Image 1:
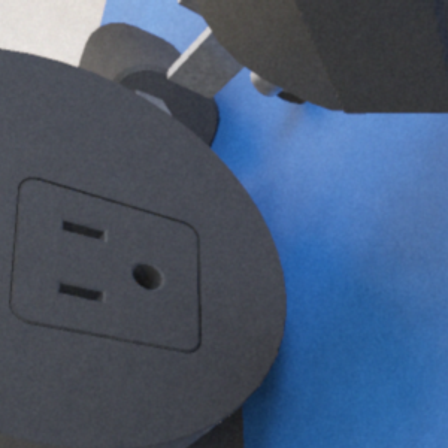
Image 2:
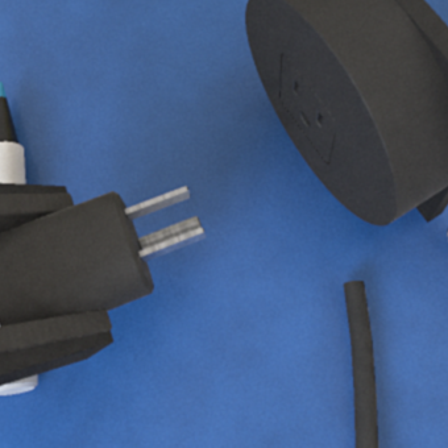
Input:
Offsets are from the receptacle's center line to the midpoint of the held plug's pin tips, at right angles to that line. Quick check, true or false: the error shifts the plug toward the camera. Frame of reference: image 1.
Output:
False
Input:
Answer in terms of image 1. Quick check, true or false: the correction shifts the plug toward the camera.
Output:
True
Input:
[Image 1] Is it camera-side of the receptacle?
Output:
No.
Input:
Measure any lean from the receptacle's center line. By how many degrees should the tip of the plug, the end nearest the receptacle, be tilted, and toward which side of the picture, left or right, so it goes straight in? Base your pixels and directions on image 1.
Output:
5° to the right
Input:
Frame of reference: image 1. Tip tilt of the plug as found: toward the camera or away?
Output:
As found, the tip is tilted 9° away from the camera.
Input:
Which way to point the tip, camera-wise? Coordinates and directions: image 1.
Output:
Toward the camera.
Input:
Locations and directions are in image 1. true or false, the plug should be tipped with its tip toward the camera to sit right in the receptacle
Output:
true
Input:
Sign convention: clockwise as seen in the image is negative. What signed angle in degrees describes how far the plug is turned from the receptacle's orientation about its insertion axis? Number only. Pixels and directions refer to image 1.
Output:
-2
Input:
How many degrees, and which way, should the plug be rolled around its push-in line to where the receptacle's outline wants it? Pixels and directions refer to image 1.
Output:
2° counterclockwise.
